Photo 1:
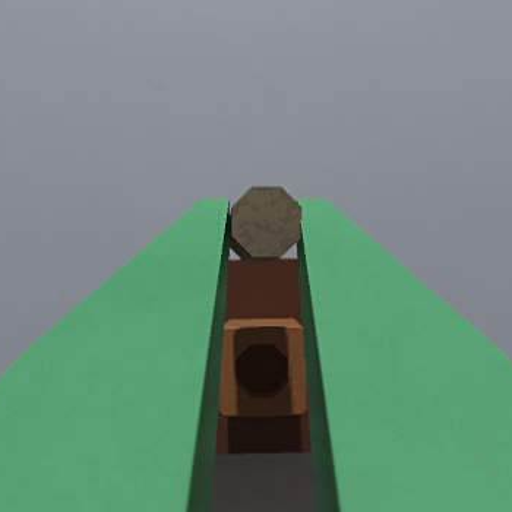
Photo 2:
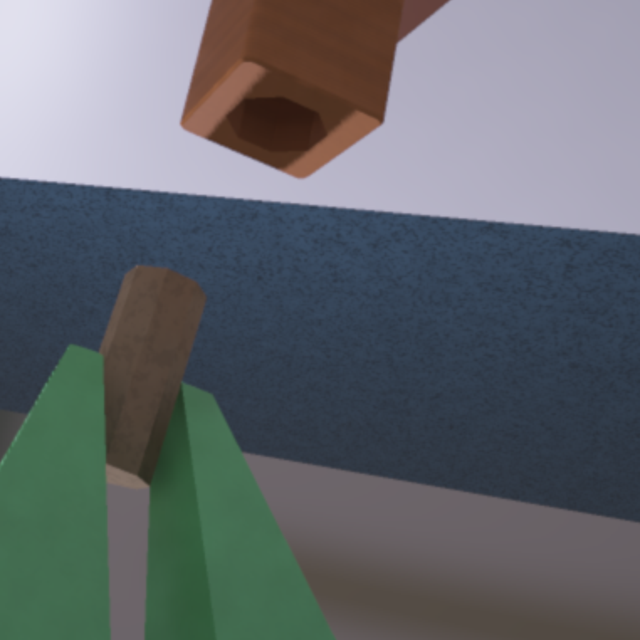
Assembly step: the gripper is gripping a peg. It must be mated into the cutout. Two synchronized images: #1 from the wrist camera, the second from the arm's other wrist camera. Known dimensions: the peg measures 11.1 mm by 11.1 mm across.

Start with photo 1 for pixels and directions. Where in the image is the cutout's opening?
[261, 371]
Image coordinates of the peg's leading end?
[256, 234]
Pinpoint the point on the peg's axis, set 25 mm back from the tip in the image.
[265, 223]
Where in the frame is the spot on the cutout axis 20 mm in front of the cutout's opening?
[261, 384]
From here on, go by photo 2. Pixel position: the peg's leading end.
[166, 285]
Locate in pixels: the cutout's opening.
[276, 125]
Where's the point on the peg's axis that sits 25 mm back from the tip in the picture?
[112, 451]
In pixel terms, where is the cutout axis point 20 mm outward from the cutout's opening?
[244, 276]
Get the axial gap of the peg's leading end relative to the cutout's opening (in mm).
12.8 mm
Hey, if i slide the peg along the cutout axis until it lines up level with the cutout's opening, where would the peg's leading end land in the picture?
[185, 207]
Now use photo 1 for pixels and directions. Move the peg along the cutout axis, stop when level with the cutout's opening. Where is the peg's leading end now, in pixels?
[257, 239]
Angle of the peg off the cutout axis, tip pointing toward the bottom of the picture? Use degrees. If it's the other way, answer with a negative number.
0
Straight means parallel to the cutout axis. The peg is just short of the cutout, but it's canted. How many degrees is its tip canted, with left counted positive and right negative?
+4°
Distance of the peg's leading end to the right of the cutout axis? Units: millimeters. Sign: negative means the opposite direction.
-1.0
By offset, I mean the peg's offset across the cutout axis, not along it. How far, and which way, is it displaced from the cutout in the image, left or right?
1.0 mm left
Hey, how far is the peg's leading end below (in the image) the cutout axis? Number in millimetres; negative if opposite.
-28.1
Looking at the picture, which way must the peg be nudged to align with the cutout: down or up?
Down
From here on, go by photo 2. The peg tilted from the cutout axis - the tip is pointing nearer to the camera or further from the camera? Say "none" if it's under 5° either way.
none
